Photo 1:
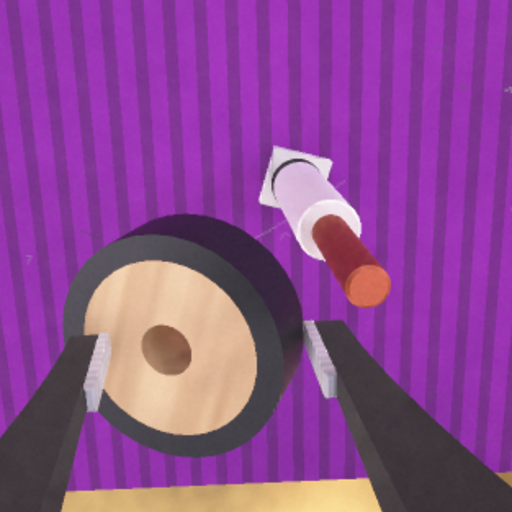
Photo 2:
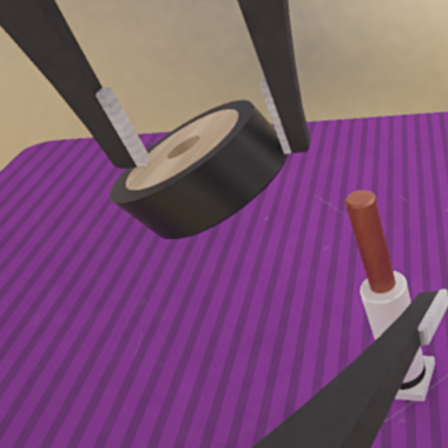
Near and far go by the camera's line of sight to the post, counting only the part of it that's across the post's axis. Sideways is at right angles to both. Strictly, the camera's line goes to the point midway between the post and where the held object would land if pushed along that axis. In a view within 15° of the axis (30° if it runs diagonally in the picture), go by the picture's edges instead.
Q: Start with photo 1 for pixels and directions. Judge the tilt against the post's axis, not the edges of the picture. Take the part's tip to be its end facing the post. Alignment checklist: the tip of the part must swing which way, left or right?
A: left
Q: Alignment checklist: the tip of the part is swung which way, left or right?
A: right
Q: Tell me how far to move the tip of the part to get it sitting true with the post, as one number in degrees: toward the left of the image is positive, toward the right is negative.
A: 21.3°
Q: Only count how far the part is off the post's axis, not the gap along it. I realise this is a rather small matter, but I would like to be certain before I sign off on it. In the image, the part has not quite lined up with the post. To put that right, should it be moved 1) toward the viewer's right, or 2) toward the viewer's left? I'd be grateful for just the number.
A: 1
